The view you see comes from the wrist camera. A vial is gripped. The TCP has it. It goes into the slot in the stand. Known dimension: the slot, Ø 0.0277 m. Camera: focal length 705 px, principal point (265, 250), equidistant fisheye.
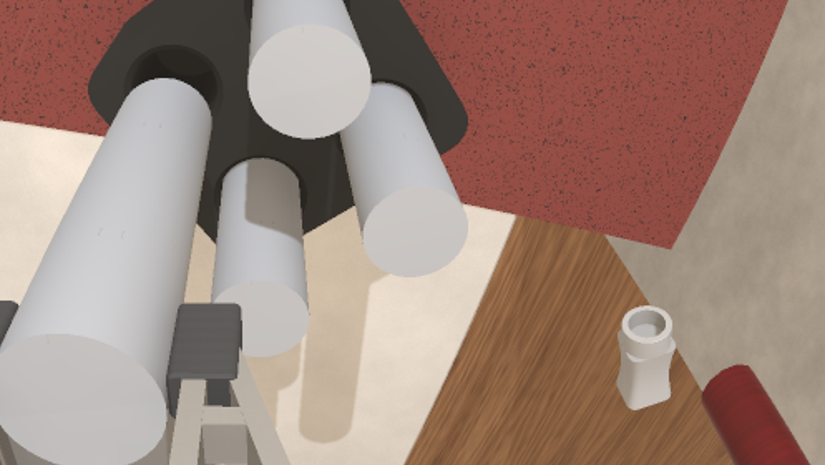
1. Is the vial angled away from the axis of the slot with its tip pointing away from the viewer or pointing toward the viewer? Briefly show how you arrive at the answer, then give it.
Tip at (165, 121)
50 mm back along its center line: (139, 198)
If it were straight, that would be at (138, 213)
The difference has a component of 13.9 px toward the viewer
At about 3.82 px/mm, that's 13.9 / 3.82 = 3.6 mm
Its rear end leans asin(3.6 / 50) = 4° that way, so its tip points away from the viewer
Final answer: Away
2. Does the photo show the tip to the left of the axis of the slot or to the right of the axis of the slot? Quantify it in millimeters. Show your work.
Tip at (165, 121), slot at (173, 92)
Gap along the axis ≈ 23.3 mm
Pushed straight in, it lands at (175, 91)
Its miss has a component of 1.6 px to the right
Scale that way ≈ 3.17 px/mm
Offset = 1.6 / 3.17 = 0.5 mm
Final answer: 0.5 mm right
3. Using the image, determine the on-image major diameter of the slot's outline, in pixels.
88
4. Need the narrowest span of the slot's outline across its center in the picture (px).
81
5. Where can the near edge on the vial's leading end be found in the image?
(177, 83)
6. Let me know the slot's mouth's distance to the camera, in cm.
22.3 cm
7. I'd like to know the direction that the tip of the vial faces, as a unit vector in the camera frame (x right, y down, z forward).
[-0.01, -0.50, 0.86]
